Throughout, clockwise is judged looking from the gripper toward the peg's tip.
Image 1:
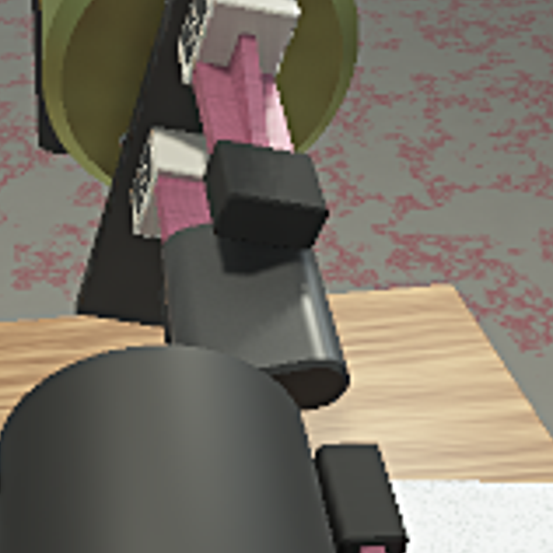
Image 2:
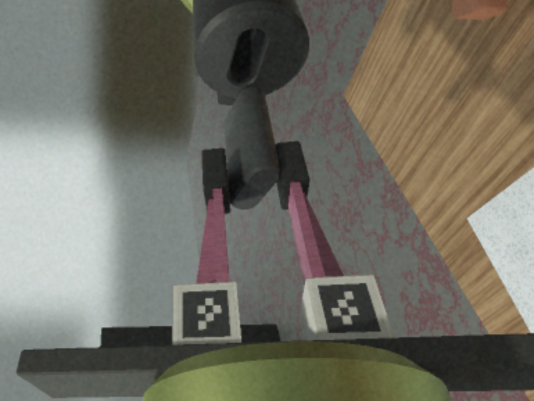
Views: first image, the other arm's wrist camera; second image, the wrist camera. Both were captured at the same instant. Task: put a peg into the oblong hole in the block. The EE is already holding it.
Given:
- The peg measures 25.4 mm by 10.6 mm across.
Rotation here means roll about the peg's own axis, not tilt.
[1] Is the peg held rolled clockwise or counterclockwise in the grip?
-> Clockwise
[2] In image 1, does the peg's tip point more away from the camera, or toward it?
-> Toward
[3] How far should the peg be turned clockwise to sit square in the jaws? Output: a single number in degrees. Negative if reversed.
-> -27
